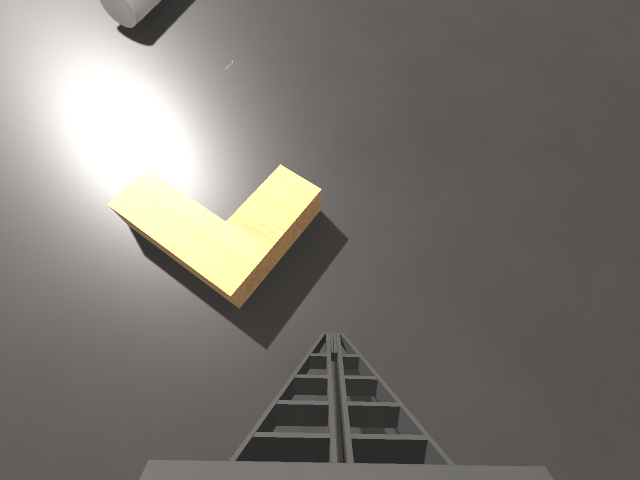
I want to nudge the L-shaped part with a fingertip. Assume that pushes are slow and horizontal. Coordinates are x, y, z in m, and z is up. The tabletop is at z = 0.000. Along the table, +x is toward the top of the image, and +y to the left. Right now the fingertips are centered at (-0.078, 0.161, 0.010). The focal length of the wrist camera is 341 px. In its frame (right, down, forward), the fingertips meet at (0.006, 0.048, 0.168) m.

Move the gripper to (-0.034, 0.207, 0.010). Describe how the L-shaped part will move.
It slides along with almost no turn.

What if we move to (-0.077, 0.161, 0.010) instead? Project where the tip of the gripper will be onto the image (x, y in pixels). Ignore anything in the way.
(332, 334)

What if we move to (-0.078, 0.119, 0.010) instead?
(416, 337)

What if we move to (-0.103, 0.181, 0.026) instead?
(287, 389)
